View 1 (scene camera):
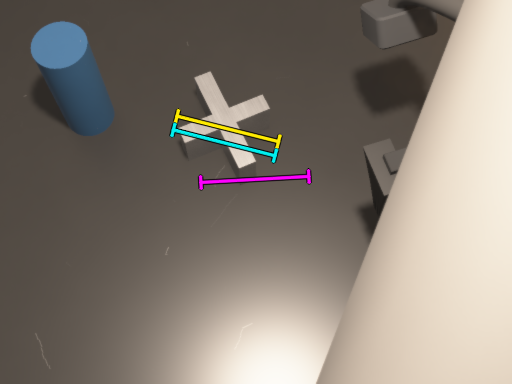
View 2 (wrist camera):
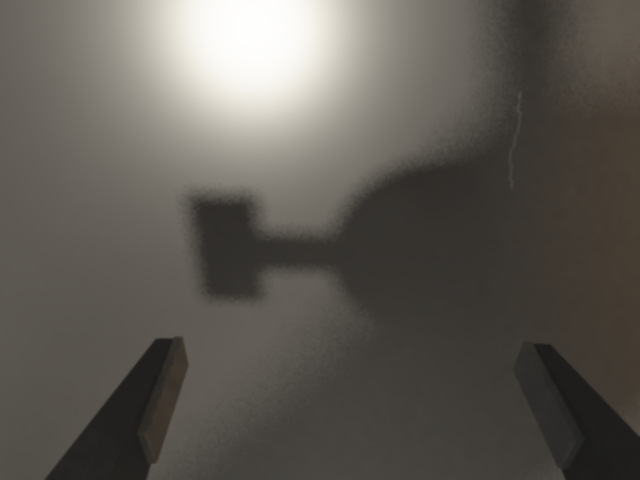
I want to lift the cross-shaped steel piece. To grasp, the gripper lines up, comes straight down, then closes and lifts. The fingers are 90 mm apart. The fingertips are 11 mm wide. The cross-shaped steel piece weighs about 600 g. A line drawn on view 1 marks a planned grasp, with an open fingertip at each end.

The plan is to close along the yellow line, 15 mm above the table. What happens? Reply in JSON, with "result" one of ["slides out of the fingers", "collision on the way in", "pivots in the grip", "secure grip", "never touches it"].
{"result": "secure grip"}
